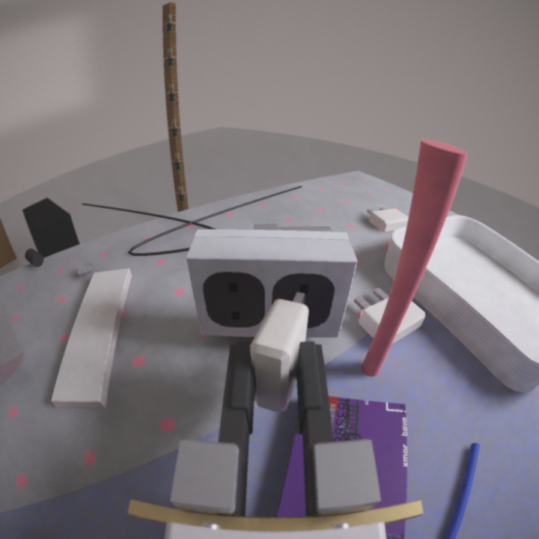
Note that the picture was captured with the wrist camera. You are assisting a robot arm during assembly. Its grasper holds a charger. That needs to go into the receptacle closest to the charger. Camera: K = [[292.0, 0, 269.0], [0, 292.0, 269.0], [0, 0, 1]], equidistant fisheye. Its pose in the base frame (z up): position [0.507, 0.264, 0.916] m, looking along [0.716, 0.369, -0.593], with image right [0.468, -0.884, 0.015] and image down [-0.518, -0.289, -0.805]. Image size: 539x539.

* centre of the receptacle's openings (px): (302, 303)
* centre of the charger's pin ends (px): (299, 313)
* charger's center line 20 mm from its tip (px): (288, 340)
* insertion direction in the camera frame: [0.01, -0.59, 0.81]
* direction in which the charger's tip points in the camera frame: [0.34, -0.52, 0.78]
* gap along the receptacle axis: 14.1 mm
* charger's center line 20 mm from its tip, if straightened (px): (302, 342)
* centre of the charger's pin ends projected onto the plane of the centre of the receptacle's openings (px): (298, 295)
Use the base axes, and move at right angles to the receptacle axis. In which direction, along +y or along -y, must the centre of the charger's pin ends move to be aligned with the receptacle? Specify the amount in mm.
2.7 mm -y
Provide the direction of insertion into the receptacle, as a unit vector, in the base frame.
[0.89, 0.46, 0.00]
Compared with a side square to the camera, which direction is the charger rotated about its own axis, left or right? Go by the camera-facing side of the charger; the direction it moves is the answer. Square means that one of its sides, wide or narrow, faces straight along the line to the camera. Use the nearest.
left
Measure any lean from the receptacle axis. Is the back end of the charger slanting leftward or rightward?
It slants leftward.
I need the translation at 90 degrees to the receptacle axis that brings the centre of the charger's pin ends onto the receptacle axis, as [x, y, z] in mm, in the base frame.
[1.4, -2.7, -6.1]
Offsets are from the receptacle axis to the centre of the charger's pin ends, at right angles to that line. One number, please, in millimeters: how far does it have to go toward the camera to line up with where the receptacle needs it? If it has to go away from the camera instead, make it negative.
-6.5 mm
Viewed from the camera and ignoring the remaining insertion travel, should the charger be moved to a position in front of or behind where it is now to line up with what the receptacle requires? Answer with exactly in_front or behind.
behind
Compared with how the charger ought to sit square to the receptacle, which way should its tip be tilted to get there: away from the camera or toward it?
Toward it
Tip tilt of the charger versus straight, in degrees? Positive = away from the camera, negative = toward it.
+5°
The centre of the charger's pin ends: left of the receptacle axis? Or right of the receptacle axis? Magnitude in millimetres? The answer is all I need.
2.0 mm left
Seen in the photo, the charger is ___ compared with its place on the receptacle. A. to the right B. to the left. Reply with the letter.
B
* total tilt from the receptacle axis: 19°
